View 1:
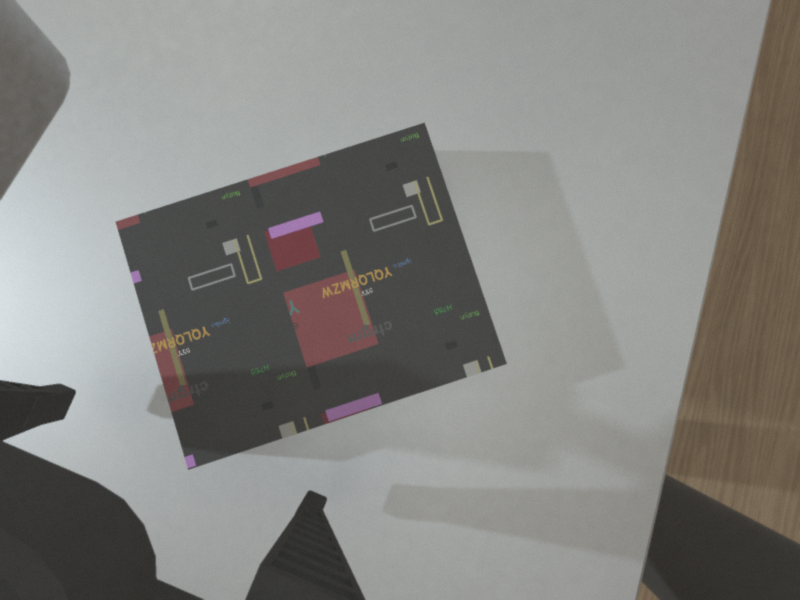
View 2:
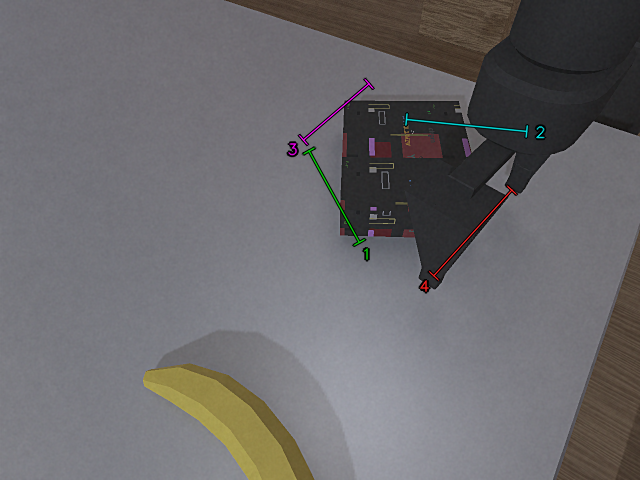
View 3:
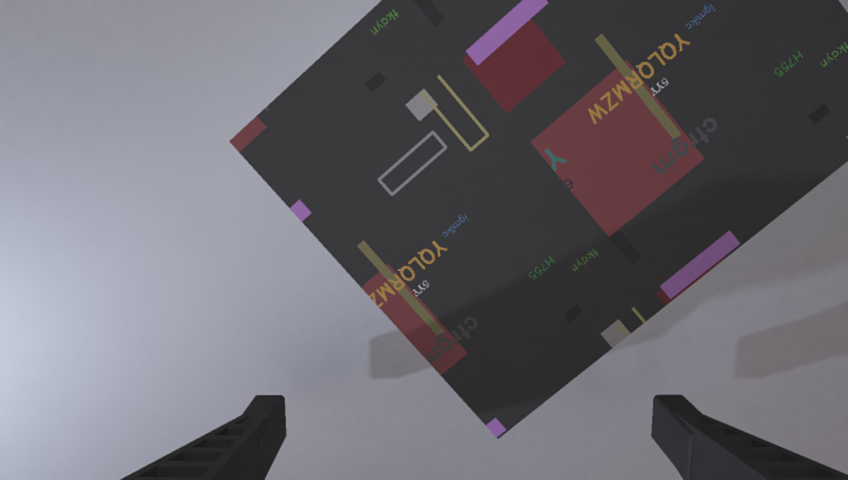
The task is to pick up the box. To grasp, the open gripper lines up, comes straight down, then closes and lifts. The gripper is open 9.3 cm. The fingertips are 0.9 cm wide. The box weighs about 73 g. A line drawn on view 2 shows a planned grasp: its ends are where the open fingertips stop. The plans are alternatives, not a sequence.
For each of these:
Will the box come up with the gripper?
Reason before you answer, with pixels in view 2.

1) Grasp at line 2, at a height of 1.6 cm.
Open fingertips: [406, 119] and [526, 131]
Way in: a finger hits the box at [407, 103].
Answer: No

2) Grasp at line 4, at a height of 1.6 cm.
Open fingertips: [433, 275] and [511, 190]
Way in: clear.
The fingers overlap it by 1.1 cm from their tips.
They meet a corner or a slope.
That's too steep for friction to hold.
Answer: No
